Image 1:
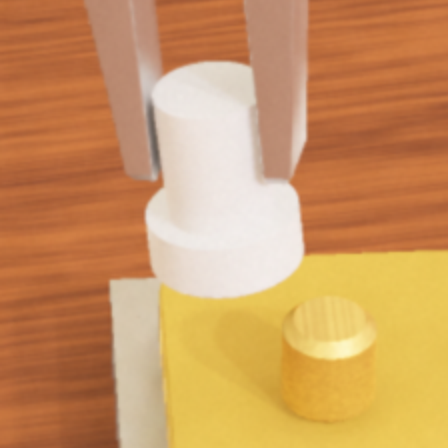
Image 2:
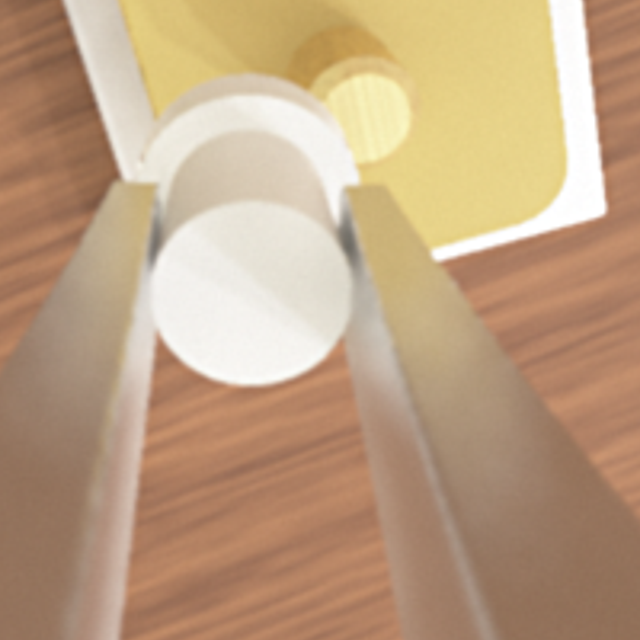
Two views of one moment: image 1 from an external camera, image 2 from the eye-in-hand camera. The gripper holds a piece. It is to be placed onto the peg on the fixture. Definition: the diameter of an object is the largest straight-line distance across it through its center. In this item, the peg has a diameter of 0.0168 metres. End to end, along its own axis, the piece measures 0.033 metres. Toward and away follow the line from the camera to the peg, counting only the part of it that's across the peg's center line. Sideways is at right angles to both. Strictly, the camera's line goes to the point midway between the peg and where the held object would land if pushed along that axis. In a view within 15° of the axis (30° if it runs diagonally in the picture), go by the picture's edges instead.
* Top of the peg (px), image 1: (329, 319)
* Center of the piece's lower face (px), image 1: (227, 256)
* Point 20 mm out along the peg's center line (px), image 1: (331, 228)
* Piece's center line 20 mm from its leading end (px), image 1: (216, 158)
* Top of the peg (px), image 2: (364, 119)
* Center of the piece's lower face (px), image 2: (245, 176)
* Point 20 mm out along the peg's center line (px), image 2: (402, 180)
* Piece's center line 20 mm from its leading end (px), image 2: (248, 240)
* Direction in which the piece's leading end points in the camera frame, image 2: [0.00, -0.35, 0.94]
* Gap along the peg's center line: 12.6 mm
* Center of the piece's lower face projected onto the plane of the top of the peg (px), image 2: (234, 138)
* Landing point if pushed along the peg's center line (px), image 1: (227, 313)
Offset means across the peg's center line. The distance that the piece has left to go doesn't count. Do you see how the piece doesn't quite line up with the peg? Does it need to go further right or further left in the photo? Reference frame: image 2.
It needs to go further right.
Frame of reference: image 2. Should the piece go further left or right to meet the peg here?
right
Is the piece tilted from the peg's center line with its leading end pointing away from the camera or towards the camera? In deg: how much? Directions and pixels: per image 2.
7 deg away
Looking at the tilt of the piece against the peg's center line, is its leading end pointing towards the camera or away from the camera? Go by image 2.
Away
